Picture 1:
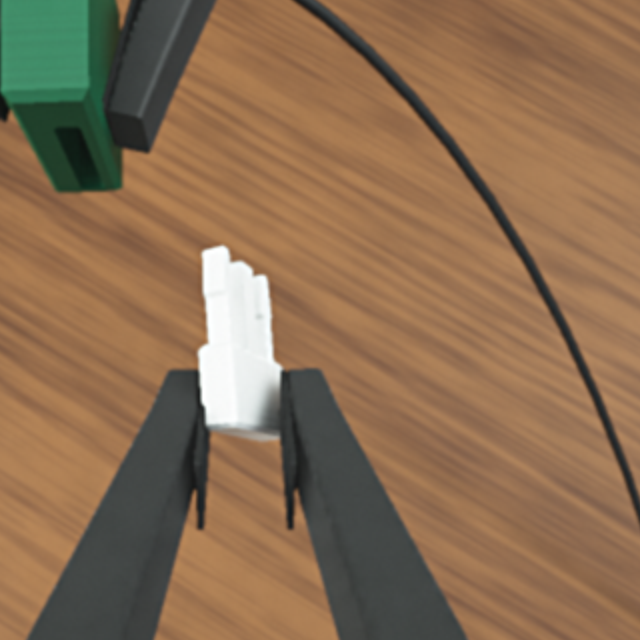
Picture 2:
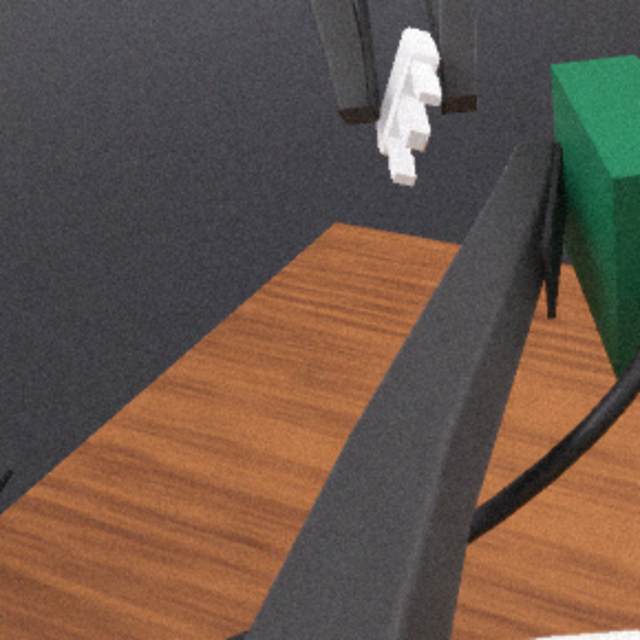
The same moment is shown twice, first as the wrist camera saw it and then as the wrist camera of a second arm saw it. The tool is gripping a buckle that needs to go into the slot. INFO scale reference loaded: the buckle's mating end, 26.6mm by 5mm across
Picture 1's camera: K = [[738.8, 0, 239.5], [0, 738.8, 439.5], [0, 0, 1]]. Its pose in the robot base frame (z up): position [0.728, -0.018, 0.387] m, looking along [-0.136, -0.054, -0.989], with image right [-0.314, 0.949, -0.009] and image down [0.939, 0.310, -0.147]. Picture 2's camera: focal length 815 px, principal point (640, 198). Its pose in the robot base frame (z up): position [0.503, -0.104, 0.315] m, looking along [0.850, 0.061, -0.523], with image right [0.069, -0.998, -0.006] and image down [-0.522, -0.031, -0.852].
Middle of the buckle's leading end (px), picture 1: (236, 266)
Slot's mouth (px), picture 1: (80, 160)
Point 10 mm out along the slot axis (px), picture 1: (80, 201)
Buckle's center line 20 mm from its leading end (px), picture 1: (243, 352)
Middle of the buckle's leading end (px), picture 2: (416, 140)
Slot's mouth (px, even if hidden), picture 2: (588, 164)
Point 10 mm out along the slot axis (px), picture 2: (577, 144)
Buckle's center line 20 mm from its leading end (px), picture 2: (409, 107)
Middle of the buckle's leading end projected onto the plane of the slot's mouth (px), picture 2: (424, 194)
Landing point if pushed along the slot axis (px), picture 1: (232, 157)
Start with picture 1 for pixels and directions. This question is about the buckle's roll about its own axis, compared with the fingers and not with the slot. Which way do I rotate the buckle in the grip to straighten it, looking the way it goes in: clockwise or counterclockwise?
clockwise
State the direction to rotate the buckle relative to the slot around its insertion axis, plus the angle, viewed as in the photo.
clockwise, 24°
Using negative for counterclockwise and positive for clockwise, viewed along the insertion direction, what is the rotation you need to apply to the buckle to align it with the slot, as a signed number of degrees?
+24°
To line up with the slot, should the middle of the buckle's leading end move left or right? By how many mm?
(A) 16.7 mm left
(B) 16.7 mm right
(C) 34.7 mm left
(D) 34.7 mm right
C
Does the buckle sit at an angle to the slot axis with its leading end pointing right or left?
Left
